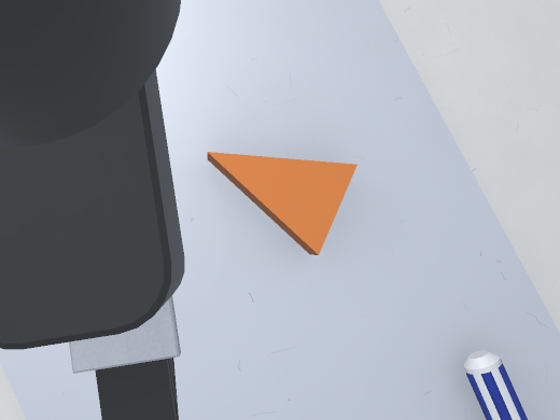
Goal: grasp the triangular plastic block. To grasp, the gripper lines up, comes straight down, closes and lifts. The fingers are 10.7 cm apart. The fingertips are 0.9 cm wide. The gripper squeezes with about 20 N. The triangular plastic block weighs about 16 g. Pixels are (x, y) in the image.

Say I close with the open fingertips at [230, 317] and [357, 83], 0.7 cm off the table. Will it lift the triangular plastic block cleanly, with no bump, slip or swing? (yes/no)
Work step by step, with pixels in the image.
Way in: clear.
The fingers overlap it by 1.1 cm from their tips.
Width at the pads: 2.9 cm
Once gripped, the pads press on it about 20° from head-on.
Weight: about 16 g
Center of mass: [290, 192], 0.3 cm horizontally from the middle of where it's gripped
The pads can hold that.
Answer: yes
